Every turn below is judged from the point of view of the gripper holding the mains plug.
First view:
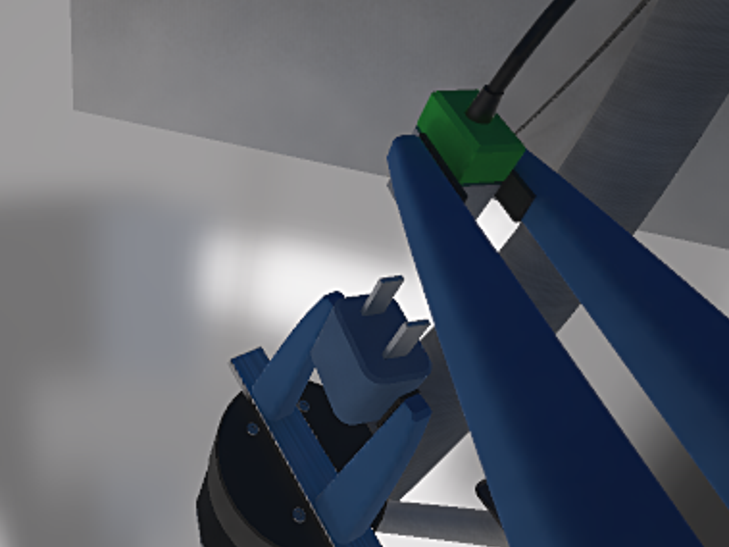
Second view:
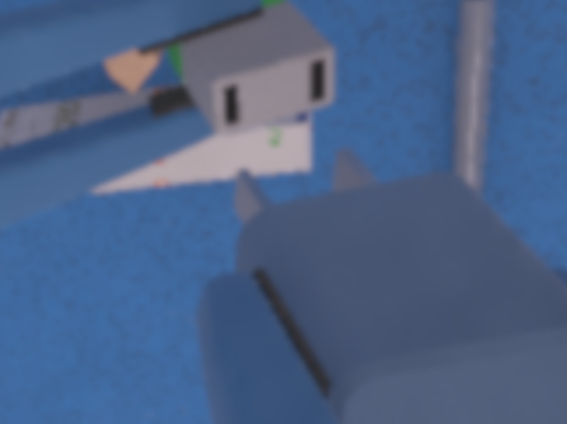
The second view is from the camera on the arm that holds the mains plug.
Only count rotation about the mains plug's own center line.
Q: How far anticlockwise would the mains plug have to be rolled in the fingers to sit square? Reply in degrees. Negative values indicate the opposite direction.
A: -12.7
